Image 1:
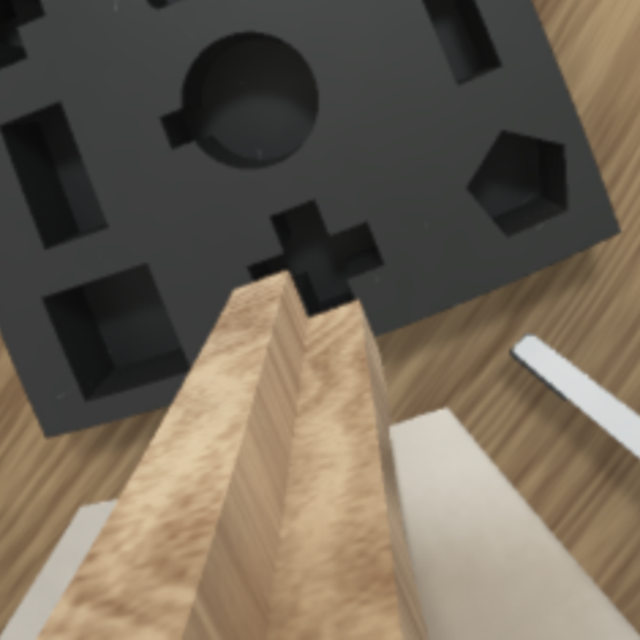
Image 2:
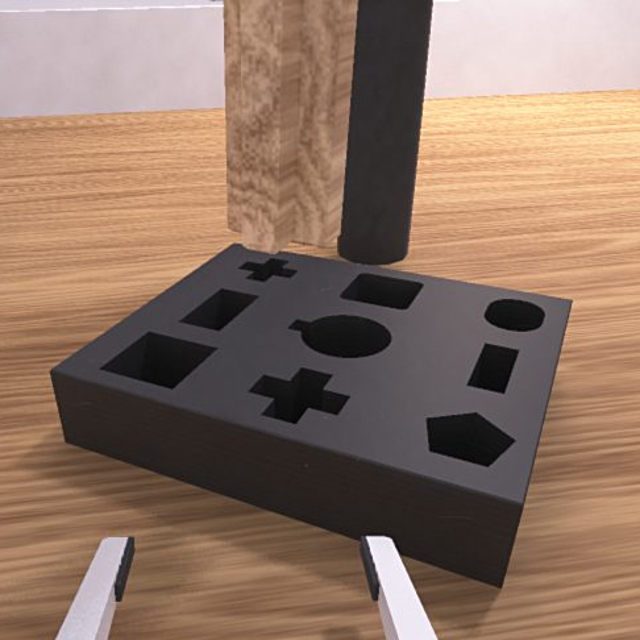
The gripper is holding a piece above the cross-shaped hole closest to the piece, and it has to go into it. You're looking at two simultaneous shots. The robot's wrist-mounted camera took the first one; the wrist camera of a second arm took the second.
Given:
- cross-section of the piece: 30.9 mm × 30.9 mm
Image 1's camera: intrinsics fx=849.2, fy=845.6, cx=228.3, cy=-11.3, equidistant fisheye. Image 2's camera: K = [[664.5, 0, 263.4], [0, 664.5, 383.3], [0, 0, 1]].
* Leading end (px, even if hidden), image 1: [291, 352]
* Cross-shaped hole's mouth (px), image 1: [315, 266]
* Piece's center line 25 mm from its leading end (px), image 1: [284, 395]
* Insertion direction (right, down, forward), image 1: [0.14, 0.12, 0.98]
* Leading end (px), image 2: [283, 235]
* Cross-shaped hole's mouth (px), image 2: [298, 394]
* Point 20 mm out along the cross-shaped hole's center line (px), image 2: [299, 342]
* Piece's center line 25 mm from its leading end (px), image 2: [285, 146]
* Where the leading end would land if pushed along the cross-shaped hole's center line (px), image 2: [282, 397]
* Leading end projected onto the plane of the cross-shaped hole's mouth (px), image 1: [305, 285]

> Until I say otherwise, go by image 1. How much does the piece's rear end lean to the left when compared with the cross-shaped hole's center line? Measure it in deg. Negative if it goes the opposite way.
-1

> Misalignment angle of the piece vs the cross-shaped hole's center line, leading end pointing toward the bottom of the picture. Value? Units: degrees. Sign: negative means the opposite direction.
1

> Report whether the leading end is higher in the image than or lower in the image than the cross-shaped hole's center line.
Lower

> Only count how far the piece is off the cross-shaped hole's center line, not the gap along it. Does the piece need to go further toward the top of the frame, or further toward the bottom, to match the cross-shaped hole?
Further toward the top

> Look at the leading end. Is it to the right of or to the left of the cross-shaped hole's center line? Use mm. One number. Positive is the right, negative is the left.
-2.4

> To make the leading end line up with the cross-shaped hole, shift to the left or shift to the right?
Right

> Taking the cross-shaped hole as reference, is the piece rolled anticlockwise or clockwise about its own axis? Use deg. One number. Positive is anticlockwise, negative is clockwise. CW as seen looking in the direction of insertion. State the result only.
0

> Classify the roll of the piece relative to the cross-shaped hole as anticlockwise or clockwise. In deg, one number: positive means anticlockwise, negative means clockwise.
0
